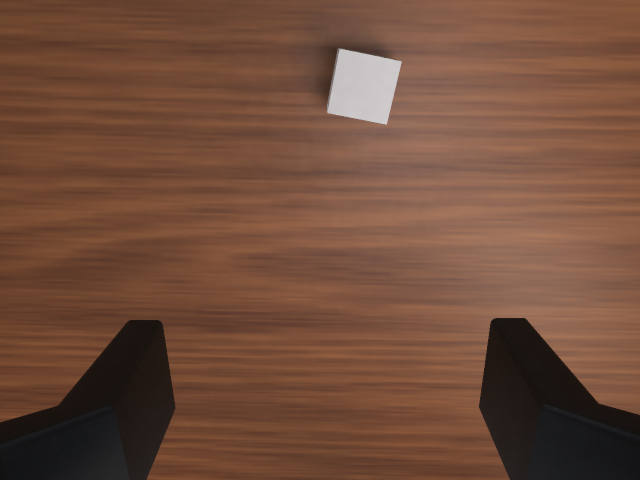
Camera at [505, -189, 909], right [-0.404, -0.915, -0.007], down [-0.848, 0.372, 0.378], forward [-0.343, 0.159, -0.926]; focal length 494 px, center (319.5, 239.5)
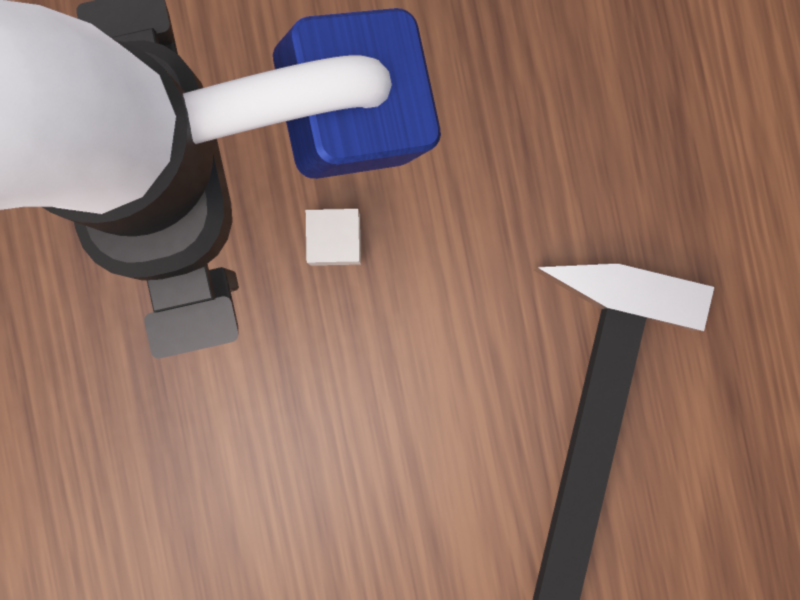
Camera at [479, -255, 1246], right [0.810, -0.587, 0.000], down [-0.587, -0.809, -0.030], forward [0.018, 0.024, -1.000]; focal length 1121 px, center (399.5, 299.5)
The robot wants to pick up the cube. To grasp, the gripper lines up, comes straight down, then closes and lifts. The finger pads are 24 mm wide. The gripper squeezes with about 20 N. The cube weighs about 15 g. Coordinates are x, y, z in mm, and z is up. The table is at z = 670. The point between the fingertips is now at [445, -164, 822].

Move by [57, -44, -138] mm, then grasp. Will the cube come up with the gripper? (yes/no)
no

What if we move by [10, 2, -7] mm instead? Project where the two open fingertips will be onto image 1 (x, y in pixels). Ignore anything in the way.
[149, 317] and [454, 315]

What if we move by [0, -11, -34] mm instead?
[241, 277] and [487, 275]

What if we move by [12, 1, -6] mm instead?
[144, 310] and [454, 308]

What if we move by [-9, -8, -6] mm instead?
[227, 369] and [520, 368]

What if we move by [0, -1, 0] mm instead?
[173, 366] and [489, 364]

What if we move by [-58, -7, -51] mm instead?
[314, 397] and [507, 397]
